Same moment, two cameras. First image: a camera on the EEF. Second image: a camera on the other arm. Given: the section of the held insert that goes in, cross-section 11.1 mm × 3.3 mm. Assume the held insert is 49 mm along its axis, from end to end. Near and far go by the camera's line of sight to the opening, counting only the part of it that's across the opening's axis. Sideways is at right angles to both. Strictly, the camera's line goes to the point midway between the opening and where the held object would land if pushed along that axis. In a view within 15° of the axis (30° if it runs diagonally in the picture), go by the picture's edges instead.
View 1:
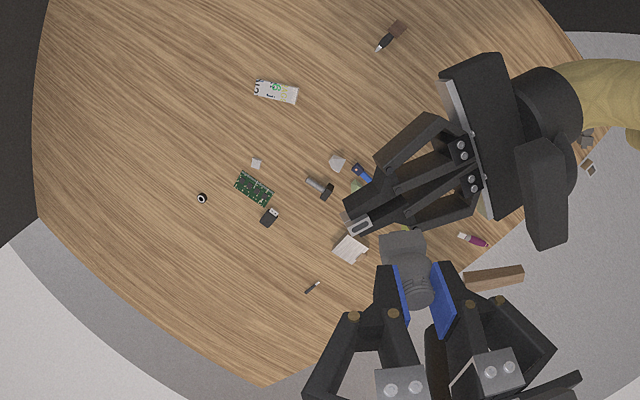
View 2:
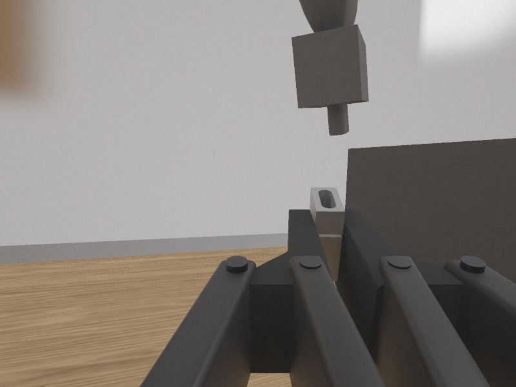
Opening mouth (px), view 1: (360, 226)
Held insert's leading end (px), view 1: (397, 232)
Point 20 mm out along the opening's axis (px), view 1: (370, 241)
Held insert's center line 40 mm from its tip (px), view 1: (413, 286)
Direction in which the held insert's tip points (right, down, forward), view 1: [0.00, -0.56, 0.83]
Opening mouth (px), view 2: (326, 198)
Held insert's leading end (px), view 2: (339, 133)
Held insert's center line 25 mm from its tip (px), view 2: (330, 10)
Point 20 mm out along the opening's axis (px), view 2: (332, 130)
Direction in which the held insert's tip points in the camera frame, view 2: [0.12, 0.97, 0.20]
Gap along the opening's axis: 0.024 m
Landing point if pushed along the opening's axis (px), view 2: (330, 227)
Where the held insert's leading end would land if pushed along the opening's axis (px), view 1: (382, 216)

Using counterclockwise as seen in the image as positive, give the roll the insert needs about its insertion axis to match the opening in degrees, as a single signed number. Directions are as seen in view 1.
17

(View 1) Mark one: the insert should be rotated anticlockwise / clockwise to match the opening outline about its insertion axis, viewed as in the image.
anticlockwise

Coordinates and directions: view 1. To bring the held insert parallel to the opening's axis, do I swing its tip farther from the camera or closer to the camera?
Farther

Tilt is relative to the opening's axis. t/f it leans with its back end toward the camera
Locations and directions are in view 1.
false

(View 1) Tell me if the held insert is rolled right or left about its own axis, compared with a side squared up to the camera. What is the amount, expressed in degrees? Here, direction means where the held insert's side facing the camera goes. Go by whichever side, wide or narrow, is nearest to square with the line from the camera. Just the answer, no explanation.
Right, 14°

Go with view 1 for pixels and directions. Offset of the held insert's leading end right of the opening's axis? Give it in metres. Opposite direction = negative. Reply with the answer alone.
0.016

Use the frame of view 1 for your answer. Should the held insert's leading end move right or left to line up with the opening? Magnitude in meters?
Left, 0.016 m

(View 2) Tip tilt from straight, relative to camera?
12° toward the camera.

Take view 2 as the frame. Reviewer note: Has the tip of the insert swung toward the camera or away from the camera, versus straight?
The tip has swung 12° toward the camera.
